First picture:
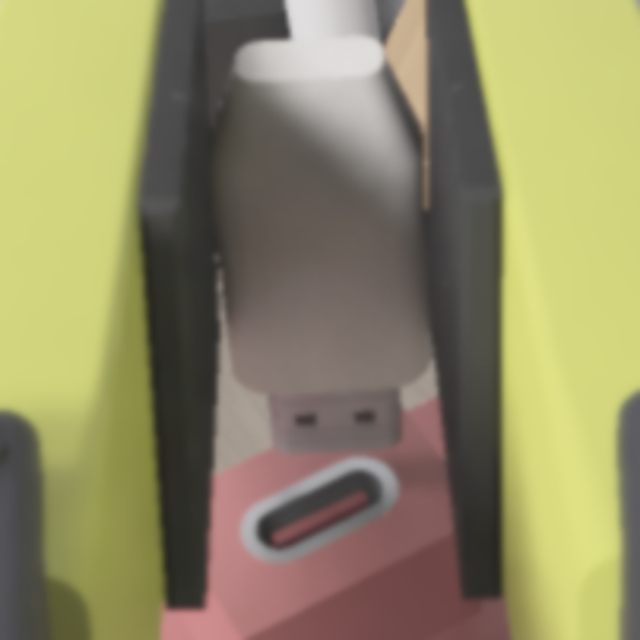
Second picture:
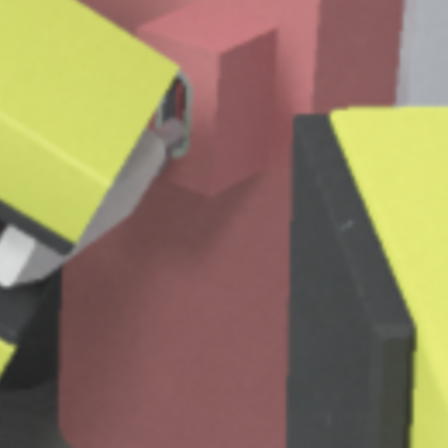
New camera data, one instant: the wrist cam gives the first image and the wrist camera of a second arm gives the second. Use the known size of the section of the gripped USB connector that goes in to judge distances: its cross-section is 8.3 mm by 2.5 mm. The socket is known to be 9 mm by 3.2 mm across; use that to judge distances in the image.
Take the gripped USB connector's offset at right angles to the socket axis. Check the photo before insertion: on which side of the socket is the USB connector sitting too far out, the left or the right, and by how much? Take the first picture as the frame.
The right, 1 mm
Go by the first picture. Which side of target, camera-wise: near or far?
Far.
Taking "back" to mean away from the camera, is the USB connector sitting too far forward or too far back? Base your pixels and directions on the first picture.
too far back
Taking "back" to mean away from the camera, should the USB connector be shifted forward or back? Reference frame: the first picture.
forward
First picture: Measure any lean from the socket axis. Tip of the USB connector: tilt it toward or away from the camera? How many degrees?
Away, 7°
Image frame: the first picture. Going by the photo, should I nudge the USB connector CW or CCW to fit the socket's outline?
Nudge it 28° CCW.
